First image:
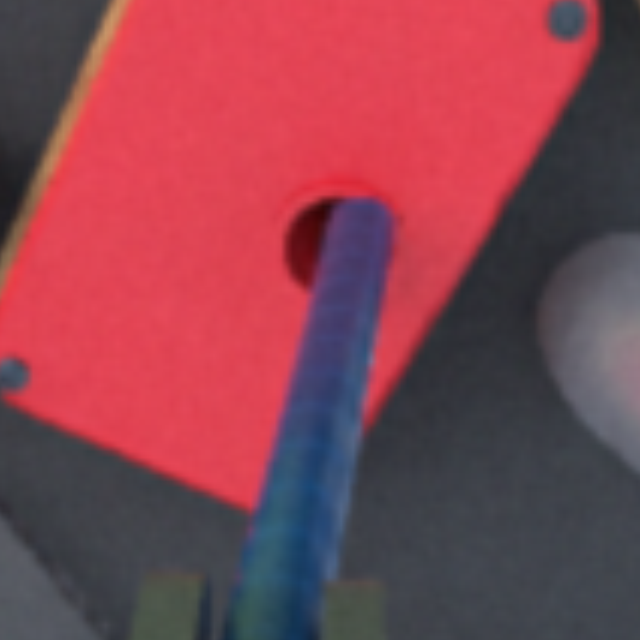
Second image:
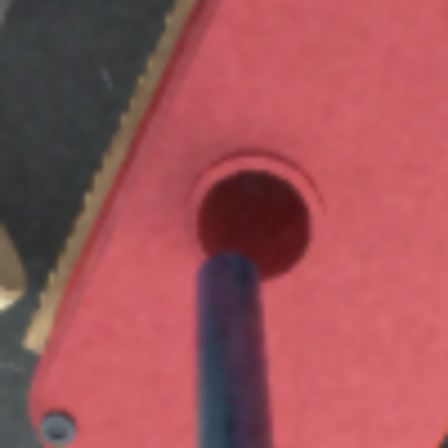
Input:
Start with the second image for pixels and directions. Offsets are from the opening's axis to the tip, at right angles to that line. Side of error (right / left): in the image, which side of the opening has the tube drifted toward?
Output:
Left

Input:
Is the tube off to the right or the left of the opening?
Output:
It's off to the left.

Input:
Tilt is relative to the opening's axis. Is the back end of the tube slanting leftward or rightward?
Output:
It slants rightward.

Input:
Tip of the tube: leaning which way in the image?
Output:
Left

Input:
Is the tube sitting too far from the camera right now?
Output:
Yes
